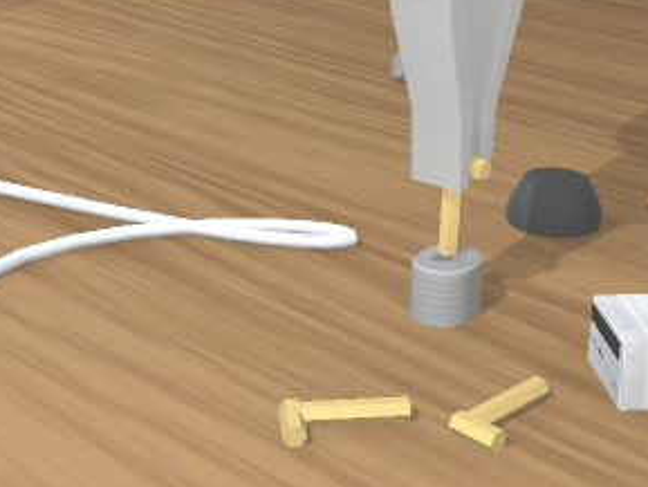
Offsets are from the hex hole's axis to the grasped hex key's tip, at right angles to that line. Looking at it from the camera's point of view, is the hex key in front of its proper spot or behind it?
behind

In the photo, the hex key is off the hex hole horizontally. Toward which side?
The right side
